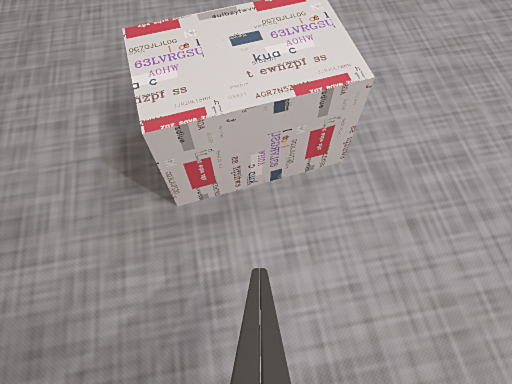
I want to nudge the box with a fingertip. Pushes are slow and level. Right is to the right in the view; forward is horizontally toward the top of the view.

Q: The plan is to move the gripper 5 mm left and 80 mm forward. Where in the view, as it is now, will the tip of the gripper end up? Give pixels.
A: [246, 98]

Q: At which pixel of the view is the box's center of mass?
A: [245, 102]

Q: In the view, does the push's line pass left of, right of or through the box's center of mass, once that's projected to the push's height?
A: Through it

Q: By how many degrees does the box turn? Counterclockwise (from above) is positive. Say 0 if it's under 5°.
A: 0

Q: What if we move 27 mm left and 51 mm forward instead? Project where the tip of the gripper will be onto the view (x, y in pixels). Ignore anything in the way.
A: [193, 150]

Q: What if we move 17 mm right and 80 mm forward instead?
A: [295, 97]

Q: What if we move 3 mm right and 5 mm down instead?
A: [268, 277]

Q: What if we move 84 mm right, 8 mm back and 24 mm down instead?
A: [473, 309]
